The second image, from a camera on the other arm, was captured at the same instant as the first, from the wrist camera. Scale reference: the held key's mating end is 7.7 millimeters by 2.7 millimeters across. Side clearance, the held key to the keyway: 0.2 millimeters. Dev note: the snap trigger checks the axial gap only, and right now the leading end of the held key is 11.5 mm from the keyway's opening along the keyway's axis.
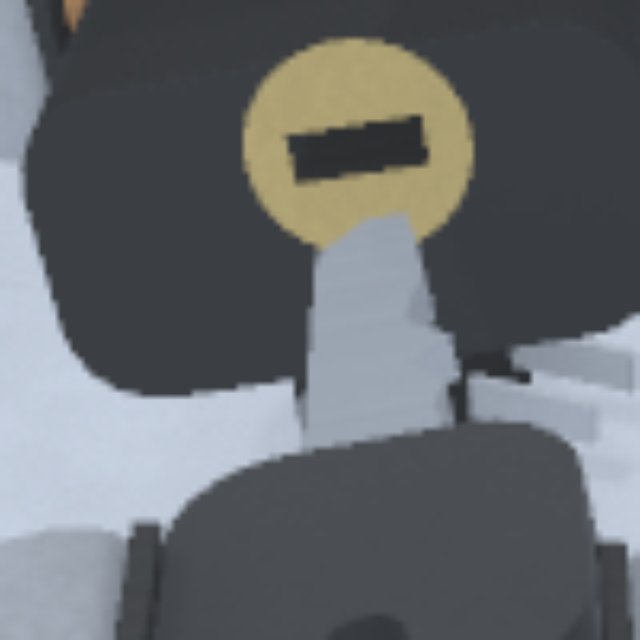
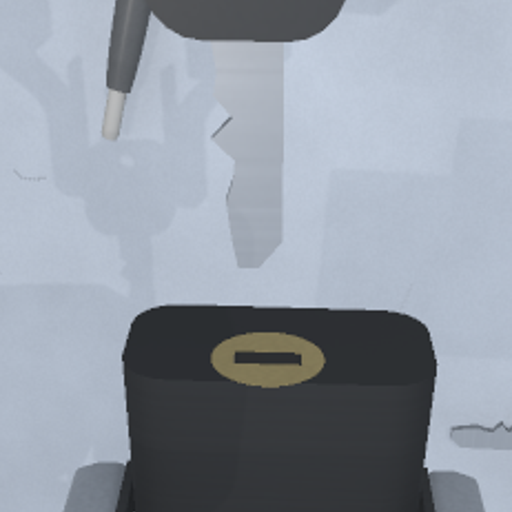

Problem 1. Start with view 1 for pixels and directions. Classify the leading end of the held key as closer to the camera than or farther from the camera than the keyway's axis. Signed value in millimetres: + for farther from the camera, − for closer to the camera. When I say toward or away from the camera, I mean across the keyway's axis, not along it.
0.0
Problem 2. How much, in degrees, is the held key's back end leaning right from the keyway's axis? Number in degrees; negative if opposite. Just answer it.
+3
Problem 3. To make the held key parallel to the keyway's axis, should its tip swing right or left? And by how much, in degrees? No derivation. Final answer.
right, 3°
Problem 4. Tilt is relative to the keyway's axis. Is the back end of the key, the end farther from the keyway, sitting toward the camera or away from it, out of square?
Away from it
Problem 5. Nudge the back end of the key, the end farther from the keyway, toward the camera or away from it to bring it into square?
Toward the camera
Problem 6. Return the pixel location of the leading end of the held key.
[390, 236]
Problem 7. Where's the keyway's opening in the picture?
[358, 149]
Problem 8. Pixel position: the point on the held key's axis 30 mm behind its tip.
[379, 549]
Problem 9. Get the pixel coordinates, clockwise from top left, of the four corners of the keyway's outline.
[285, 135], [420, 114], [430, 163], [296, 184]
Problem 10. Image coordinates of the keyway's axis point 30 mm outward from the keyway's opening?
[321, 381]
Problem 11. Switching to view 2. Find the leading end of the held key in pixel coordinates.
[248, 264]
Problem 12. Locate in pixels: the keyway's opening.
[268, 358]
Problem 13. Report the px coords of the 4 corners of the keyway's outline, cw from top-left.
[234, 351], [301, 353], [301, 365], [233, 363]
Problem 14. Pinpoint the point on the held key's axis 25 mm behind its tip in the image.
[245, 19]
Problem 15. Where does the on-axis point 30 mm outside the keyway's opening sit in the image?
[271, 95]
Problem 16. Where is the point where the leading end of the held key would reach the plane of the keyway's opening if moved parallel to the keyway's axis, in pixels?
[248, 354]
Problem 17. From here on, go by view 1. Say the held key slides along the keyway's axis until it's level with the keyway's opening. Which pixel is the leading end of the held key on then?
[400, 156]
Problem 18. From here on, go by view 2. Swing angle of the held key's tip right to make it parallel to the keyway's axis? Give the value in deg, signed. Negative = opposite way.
-1
